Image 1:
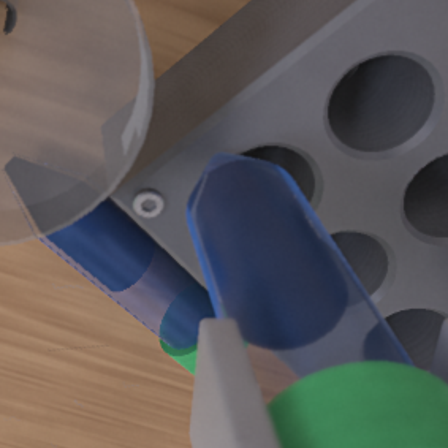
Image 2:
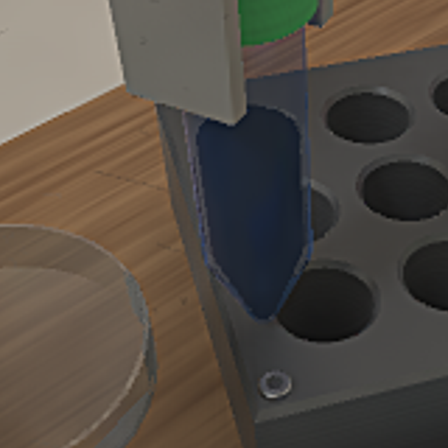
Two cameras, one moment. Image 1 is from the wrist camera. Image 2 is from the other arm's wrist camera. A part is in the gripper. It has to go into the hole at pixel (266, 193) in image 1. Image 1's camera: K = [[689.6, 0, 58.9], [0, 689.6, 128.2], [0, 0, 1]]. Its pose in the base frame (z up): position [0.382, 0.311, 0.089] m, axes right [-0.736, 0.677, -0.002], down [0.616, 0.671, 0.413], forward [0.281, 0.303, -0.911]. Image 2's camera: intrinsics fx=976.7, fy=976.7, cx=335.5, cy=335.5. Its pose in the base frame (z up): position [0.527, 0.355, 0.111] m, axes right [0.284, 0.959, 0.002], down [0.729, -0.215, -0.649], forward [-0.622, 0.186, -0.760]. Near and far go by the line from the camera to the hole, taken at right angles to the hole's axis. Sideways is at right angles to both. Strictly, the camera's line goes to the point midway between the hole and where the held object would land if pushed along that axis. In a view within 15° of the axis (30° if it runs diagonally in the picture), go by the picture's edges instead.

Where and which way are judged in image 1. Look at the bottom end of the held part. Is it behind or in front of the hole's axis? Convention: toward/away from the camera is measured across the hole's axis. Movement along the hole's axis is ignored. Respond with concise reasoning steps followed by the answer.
Image 1: tip at (221, 163), hole at (266, 193)
Image 2: tip at (263, 314), hole at (324, 299)
Let g be the gap along the axis, d the offset away from image 1's camera, and s the offset to the right in image 1
s ≈ -5.3 mm
In image 1 it looks -8.9 mm out along the axis: 0.55 g + 0.83 d + 0.03 s = -8.9
In image 2 it looks -11.8 mm across the axis (right is positive): 1.0 d - 0.04 s = -11.8
Solving: g = 2.2 mm, d = -12.0 mm
=> In front
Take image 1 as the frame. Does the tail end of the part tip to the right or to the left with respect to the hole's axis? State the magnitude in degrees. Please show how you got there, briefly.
Tip at (221, 163)
50 mm back along its center line: (302, 337)
If it were straight, that would be at (302, 339)
The difference has a component of 1.3 px to the right
At about 7.8 px/mm, that's 1.3 / 7.8 = 0.2 mm
Its tail end leans asin(0.2 / 50) = 0° that way
=> 0°
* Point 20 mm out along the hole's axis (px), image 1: (296, 249)
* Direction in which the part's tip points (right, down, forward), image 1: [0.00, -0.41, 0.91]
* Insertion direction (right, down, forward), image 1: [0.00, -0.41, 0.91]
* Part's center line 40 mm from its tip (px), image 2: (249, 151)
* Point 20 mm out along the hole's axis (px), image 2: (323, 226)
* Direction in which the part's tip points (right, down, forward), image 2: [0.00, 0.65, 0.76]
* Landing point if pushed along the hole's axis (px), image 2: (264, 321)
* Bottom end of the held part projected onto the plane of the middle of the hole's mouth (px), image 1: (219, 158)
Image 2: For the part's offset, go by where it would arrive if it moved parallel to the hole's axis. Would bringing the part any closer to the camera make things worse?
Yes
